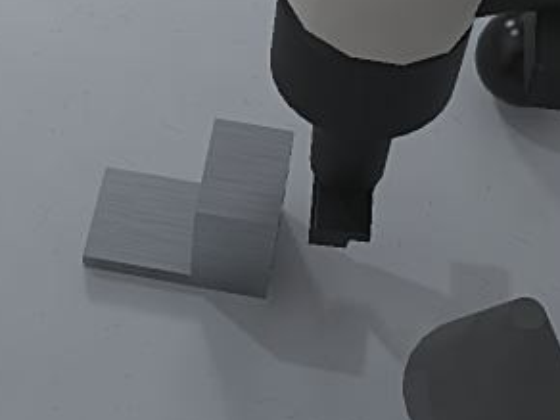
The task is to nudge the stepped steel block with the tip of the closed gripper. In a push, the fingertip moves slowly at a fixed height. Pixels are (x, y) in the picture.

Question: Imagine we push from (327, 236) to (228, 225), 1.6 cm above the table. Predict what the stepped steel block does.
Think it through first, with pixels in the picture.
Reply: In the picture, it goes mostly left.
The center of mass is at (223, 212). Projected to the push's height, it's at (222, 225).
The push's line passes through the center of mass.
Pushing left, through the center of mass, slides it with almost no turn.
Answer: It slides along with almost no turn.
